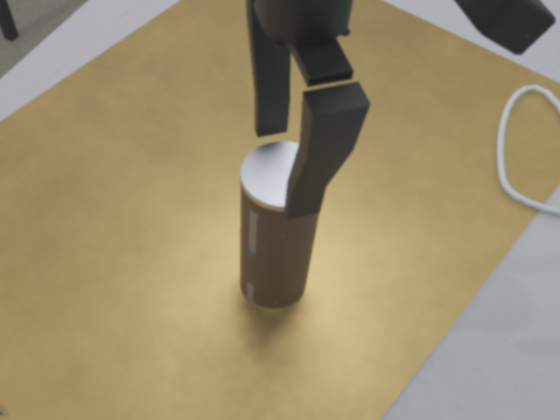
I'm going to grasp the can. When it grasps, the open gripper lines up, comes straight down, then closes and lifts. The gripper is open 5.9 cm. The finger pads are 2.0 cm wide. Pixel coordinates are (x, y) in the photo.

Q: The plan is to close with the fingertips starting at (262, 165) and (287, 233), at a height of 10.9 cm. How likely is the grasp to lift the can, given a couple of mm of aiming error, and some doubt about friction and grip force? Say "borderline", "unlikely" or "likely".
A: likely
